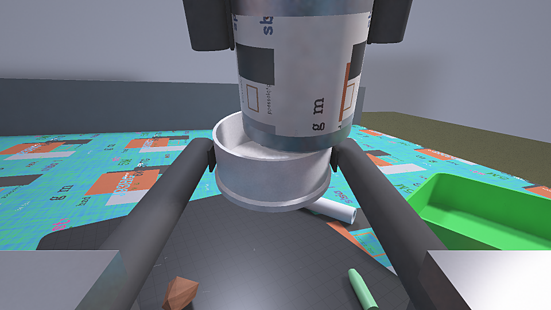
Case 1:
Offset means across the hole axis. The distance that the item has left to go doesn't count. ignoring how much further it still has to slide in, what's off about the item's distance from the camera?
it's too close

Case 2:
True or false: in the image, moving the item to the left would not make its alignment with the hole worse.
True

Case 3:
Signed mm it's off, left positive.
-9.8 mm

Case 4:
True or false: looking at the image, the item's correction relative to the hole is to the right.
False

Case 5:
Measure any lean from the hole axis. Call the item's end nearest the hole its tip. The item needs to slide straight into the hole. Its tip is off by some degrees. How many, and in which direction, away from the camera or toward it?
2 degrees, away from the camera.

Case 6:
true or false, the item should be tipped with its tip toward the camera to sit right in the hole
true

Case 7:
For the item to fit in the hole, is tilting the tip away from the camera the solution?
No
